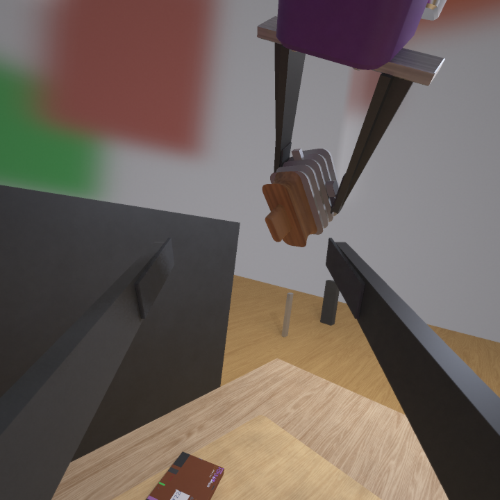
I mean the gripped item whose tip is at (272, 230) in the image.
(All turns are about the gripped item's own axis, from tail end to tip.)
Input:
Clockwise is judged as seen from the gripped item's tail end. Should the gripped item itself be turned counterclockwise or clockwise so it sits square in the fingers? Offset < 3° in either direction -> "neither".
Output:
Counterclockwise

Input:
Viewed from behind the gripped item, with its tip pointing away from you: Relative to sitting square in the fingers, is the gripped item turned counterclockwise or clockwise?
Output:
Clockwise

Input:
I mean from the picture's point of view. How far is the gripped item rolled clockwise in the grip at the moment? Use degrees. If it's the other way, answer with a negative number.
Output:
-30.8

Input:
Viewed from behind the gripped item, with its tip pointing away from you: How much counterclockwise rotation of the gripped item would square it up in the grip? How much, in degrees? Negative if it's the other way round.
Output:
30.8
